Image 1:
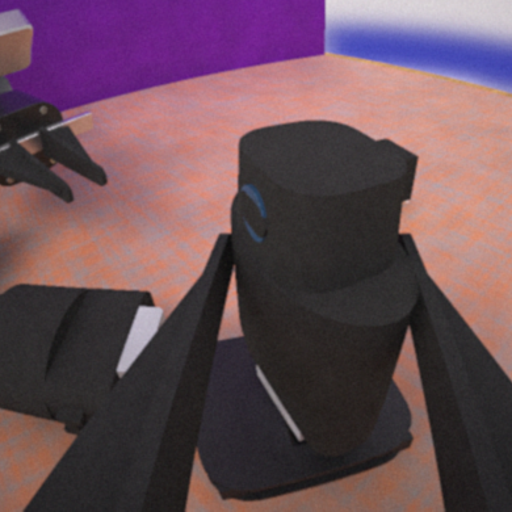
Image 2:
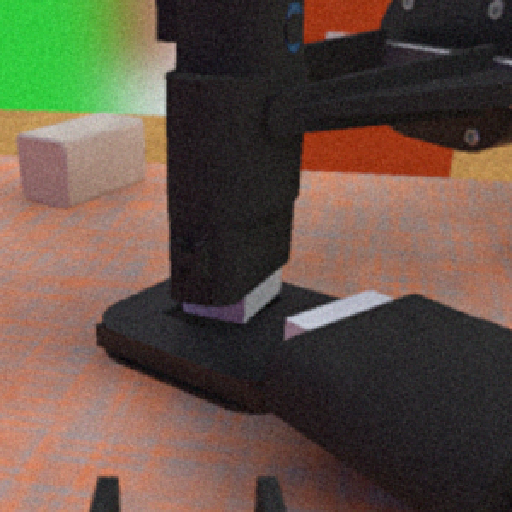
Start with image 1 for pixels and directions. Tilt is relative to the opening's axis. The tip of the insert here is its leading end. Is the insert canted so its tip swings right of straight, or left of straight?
Left

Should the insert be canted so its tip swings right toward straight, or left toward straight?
Right

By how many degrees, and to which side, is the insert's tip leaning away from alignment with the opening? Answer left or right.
2 degrees, left

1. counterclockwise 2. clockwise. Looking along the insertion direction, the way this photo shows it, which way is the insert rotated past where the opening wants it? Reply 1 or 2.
1

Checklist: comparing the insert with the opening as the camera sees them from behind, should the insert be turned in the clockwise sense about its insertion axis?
Yes

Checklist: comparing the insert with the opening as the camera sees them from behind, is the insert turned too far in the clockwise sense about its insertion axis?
No

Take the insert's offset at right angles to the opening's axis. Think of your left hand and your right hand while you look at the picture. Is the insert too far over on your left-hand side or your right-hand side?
It's too far over on the left-hand side.

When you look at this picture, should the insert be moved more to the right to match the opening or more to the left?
right

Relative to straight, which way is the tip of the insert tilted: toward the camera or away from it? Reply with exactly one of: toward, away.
away

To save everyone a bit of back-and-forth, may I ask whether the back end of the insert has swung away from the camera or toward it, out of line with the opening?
Toward

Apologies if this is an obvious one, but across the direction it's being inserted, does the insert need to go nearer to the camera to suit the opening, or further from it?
further

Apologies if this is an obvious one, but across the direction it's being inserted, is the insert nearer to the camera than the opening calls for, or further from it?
nearer

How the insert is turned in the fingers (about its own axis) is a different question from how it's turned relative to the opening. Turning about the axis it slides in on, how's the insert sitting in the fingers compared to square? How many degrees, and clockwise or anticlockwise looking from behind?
31 degrees anticlockwise
